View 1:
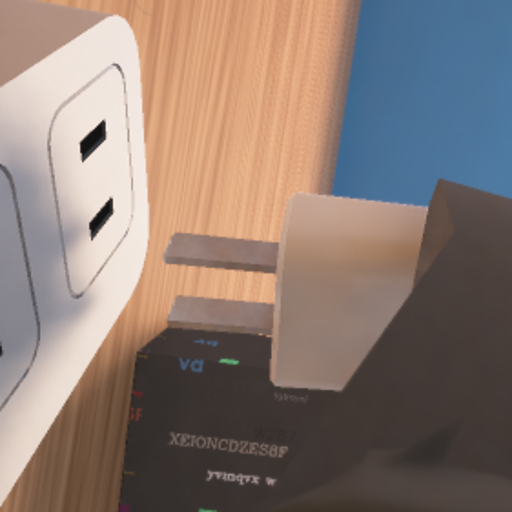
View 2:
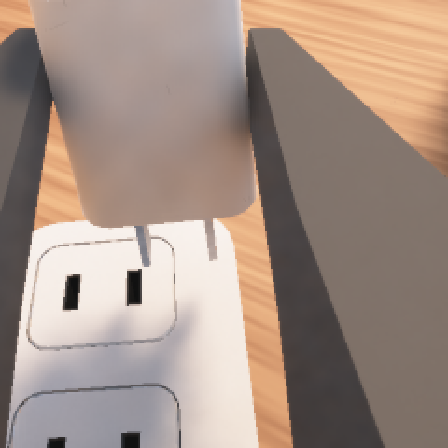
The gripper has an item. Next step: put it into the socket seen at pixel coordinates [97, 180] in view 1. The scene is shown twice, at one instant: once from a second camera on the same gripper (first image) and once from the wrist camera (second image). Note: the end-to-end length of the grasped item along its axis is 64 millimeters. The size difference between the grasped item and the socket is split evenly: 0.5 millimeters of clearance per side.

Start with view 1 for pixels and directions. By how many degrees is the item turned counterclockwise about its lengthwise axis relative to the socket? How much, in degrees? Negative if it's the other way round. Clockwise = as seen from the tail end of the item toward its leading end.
0
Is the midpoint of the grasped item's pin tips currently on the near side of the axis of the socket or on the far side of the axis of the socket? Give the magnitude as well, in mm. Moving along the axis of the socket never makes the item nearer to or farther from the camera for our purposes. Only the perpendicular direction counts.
far side, 10.3 mm
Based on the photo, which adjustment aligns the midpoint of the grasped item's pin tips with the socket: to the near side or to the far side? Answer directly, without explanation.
near side
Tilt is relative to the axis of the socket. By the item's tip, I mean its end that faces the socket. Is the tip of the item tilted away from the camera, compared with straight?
No
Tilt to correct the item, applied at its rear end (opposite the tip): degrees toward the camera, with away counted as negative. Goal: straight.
3°
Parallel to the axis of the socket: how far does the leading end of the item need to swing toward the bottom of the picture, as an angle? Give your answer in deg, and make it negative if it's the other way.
-3
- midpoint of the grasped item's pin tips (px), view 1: (169, 279)
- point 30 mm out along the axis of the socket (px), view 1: (308, 213)
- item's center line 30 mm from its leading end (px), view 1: (359, 297)
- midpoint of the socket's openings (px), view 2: (103, 289)
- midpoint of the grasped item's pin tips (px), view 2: (179, 251)
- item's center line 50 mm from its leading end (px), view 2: (143, 33)
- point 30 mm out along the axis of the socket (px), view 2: (74, 188)
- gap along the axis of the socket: 9.2 mm
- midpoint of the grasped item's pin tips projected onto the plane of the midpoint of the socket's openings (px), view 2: (184, 280)
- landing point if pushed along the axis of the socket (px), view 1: (109, 271)
